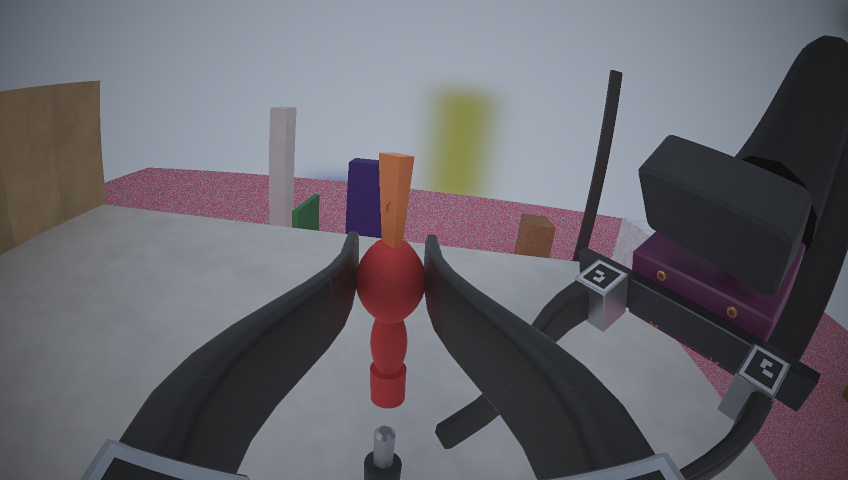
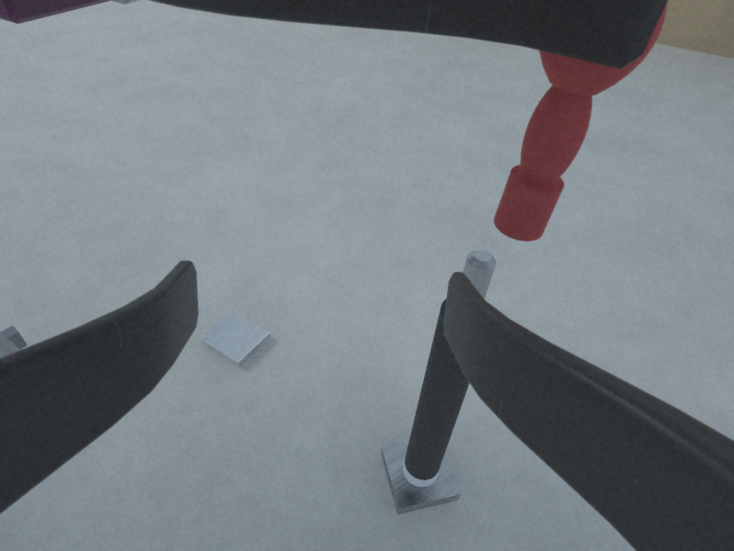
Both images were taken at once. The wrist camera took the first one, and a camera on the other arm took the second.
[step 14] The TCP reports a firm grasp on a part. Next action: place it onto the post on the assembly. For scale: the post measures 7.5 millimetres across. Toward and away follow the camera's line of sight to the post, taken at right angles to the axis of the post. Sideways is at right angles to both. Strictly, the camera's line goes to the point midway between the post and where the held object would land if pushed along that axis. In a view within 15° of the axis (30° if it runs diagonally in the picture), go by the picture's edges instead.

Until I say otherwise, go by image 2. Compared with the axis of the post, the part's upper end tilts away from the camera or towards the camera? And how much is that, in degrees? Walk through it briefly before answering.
If it were straight, the part would be seen about 56° from end-on
It's seen about 58° from end-on
Its upper end leans 58 - 56 = 2° away from the camera, so its bottom points towards the camera
Answer: 2° away

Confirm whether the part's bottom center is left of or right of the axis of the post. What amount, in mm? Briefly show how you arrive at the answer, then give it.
Bottom at (517, 226), post at (482, 255)
Gap along the axis ≈ 11.3 mm
Pushed straight on, it lands at (505, 262)
Its miss has a component of 23.9 px right
Scale that way ≈ 4.09 px/mm
Offset = 23.9 / 4.09 = 5.8 mm
Answer: 5.8 mm right

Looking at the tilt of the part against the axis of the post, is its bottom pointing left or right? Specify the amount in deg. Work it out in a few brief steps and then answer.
Bottom at (517, 226)
30 mm back along its center line: (567, 101)
If it were straight, that would be at (560, 101)
The difference has a component of 7.2 px right
At about 5.42 px/mm, that's 7.2 / 5.42 = 1.3 mm
Its upper end leans asin(1.3 / 30) = 2° that way, so its bottom points left
Answer: 2° left

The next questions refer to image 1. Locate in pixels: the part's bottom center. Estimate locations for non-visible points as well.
(387, 397)

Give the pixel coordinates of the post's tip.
(385, 430)

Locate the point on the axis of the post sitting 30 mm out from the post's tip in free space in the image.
(389, 368)

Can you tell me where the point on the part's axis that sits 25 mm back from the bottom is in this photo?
(388, 337)

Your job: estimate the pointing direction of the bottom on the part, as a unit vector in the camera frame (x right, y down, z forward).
[-0.07, 0.94, 0.32]

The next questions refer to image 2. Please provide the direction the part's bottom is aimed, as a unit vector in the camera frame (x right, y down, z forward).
[-0.11, 0.74, 0.66]

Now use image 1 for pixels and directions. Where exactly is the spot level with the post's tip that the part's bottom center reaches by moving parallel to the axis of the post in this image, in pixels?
(386, 418)

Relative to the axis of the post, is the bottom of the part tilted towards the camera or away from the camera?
towards

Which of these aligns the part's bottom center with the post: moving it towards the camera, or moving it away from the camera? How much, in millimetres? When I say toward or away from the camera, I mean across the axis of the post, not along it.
5.8 mm towards
